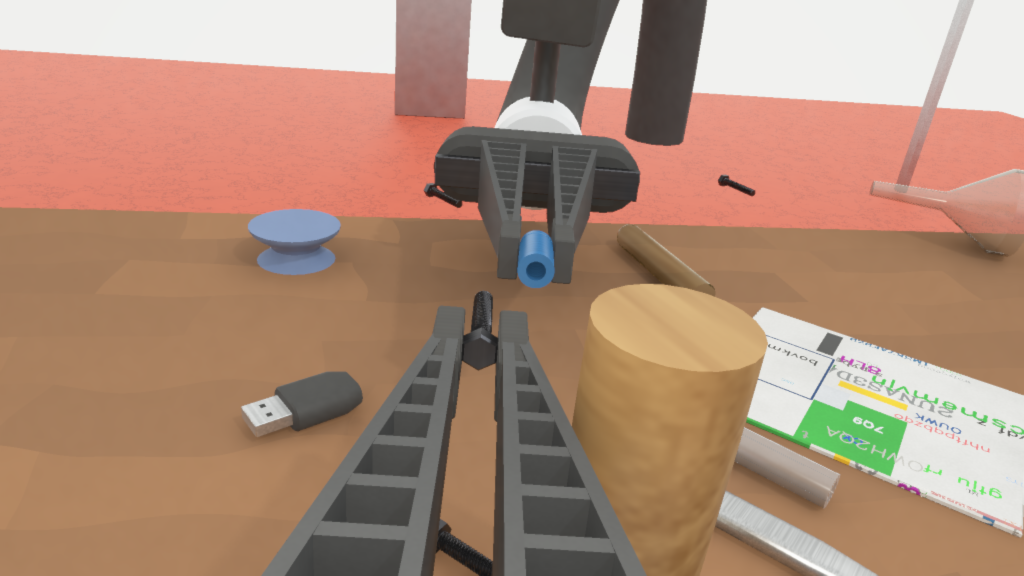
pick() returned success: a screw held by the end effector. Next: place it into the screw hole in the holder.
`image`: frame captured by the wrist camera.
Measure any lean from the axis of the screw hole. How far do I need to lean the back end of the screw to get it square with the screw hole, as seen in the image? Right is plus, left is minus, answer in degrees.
-3°
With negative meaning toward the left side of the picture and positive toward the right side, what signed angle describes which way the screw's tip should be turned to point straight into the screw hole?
+3°
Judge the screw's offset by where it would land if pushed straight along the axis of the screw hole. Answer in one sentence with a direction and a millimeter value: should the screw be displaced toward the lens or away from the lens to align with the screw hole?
It should be displaced 1.7 mm toward the lens.
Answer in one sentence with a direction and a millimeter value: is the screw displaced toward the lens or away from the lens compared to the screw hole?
It is displaced 1.7 mm away from the lens.
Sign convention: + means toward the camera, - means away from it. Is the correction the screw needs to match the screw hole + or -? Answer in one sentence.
The correction is +.
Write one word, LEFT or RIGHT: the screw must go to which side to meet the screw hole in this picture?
RIGHT
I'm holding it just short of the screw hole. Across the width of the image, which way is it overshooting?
To the left.
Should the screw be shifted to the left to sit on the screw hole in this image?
No
